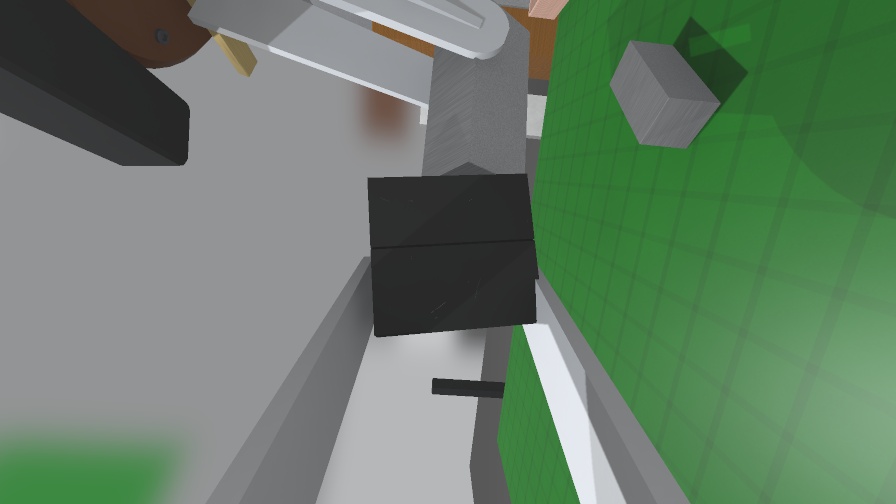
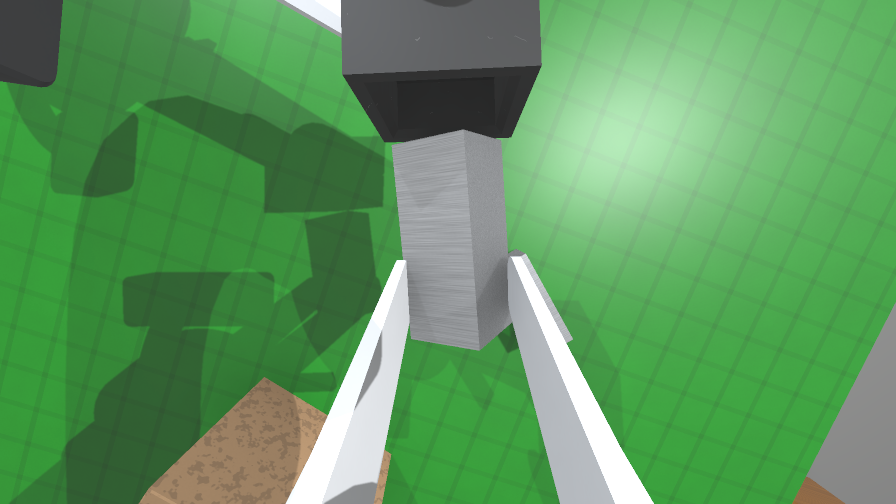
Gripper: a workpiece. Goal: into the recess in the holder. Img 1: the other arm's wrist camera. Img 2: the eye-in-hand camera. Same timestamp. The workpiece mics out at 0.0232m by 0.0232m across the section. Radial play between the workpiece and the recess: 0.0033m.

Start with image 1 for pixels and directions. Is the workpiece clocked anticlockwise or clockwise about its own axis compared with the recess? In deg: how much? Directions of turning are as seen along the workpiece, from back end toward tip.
anticlockwise, 31°
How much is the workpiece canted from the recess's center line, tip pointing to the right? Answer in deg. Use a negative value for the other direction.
-9
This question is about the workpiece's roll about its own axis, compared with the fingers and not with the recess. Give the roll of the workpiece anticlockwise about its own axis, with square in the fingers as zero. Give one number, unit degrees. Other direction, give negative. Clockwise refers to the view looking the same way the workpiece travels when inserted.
31
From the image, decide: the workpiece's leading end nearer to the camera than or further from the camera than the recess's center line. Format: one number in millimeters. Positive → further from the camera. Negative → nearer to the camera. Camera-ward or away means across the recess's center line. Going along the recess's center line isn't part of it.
2
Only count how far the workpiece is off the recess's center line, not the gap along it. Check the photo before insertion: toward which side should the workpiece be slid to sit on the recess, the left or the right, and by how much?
The left, 10 mm
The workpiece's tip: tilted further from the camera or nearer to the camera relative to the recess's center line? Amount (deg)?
nearer, 4°
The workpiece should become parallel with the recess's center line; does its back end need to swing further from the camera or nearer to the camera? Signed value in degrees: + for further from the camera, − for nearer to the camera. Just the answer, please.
-4
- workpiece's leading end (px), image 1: (471, 185)
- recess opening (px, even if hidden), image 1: (441, 199)
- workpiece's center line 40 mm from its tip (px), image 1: (479, 75)
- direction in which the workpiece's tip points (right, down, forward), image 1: [-0.08, 0.97, -0.21]
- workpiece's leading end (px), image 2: (448, 142)
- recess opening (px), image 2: (445, 113)
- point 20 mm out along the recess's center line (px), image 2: (447, 188)
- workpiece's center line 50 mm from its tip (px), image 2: (461, 308)
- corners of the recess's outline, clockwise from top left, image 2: (375, 86), (510, 80), (495, 131), (398, 135)
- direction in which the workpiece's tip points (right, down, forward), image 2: [-0.08, -0.99, -0.13]
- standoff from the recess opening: 4 mm
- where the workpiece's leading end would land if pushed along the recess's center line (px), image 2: (447, 127)
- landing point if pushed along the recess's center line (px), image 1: (472, 198)
